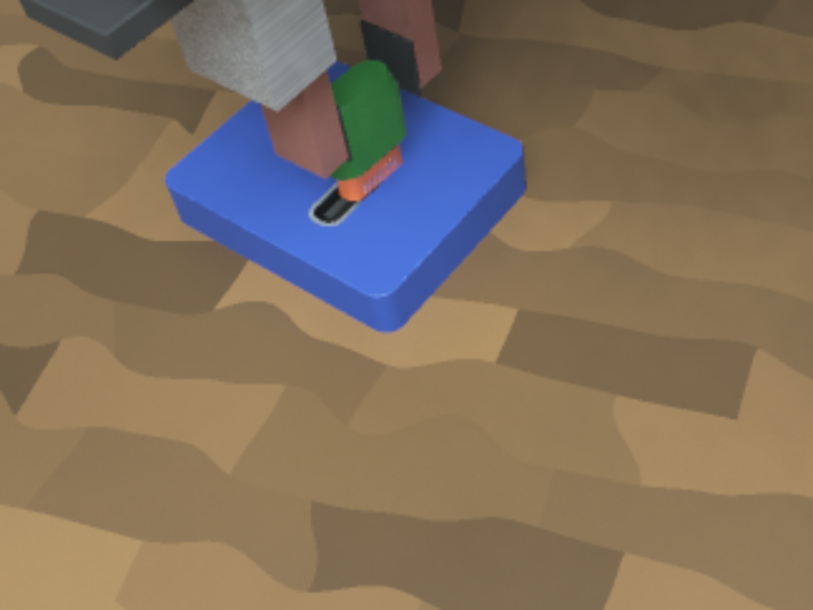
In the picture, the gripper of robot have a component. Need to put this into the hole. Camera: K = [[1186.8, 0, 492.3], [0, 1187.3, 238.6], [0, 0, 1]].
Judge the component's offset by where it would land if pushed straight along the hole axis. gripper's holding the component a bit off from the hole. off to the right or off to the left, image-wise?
to the right
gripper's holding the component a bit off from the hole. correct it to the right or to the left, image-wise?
to the left
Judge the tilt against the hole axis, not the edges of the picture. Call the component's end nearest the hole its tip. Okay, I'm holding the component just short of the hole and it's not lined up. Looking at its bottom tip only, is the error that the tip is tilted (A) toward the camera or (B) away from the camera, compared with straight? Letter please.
A
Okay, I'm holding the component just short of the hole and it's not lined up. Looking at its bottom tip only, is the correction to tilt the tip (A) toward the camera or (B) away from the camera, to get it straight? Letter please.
B
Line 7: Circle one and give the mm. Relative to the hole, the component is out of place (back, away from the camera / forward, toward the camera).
Back, away from the camera, 2 mm
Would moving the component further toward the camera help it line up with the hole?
Yes
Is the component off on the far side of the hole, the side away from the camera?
Yes
